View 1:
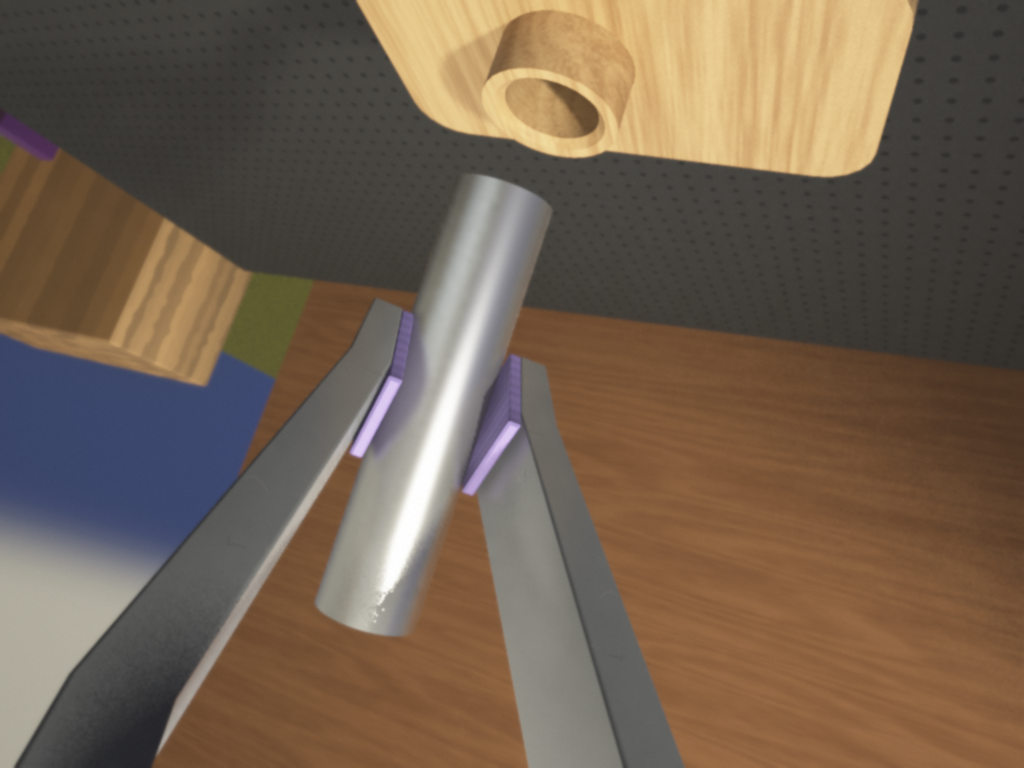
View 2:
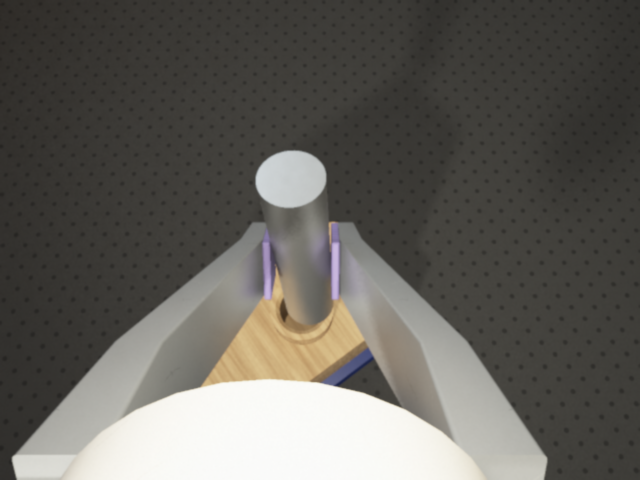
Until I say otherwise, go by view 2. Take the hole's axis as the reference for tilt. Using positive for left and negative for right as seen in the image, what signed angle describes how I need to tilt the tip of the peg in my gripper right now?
3°
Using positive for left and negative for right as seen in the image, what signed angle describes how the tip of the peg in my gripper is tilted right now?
-3°
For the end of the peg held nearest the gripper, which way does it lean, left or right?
left
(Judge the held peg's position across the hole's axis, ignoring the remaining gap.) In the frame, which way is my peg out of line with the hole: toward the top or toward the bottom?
bottom
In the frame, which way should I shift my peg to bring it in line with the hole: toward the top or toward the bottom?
top
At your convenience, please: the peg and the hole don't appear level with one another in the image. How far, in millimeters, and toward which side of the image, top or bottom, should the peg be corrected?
Toward the top, 2.4 mm
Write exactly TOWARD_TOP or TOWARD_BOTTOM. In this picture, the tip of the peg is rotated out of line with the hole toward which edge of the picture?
TOWARD_BOTTOM
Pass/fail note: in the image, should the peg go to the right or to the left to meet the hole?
To the left
